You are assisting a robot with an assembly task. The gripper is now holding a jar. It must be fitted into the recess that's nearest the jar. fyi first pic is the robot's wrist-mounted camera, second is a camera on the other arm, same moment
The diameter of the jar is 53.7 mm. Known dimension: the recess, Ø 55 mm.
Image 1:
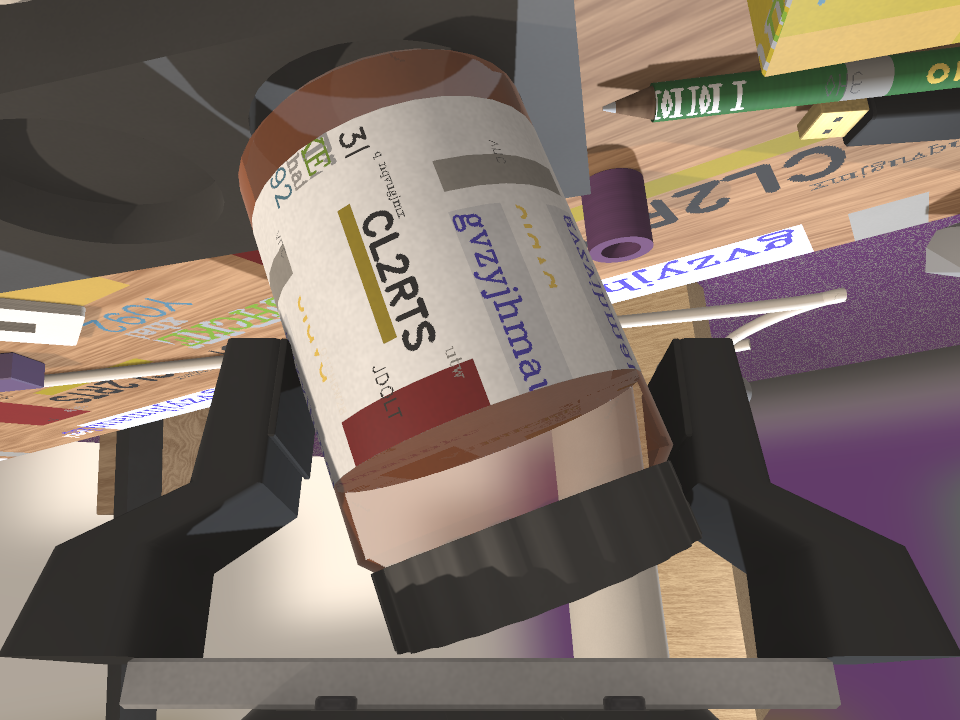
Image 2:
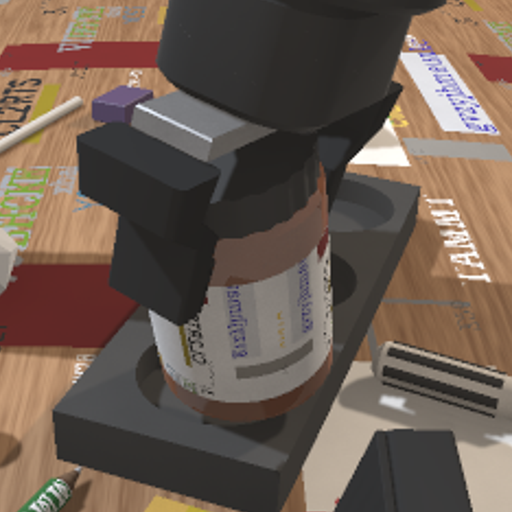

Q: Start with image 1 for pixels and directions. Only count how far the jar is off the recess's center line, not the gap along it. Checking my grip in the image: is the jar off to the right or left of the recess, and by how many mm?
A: Left, 2 mm
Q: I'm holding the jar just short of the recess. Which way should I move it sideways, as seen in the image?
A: Right.
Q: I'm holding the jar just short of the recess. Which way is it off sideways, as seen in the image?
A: Left.
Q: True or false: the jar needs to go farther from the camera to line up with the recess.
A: True
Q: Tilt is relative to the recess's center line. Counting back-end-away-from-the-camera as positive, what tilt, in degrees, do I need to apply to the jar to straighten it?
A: 2 degrees
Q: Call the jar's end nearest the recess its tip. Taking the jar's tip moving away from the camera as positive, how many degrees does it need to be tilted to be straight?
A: -2°
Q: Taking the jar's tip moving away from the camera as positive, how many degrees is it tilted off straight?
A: 2°
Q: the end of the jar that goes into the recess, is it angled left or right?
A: left
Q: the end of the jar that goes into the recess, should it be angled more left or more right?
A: right
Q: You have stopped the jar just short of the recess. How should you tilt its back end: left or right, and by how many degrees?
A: Left, 15°
